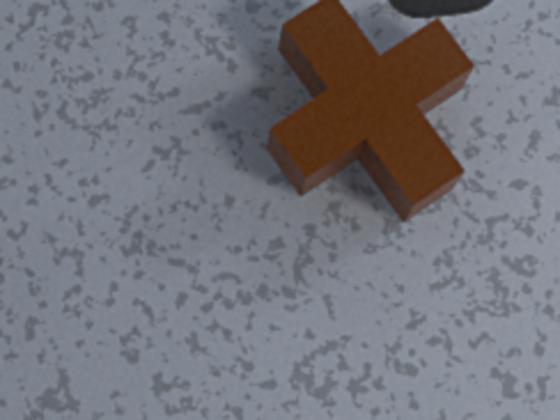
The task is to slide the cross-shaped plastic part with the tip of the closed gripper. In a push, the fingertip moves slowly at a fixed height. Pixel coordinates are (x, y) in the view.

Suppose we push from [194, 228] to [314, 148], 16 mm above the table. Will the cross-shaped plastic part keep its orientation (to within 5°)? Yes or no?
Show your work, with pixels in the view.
In the view, it goes mostly right.
The center of mass is at [368, 108].
The push's line passes through the center of mass.
Pushing right, through the center of mass, slides it with almost no turn.
Answer: Yes
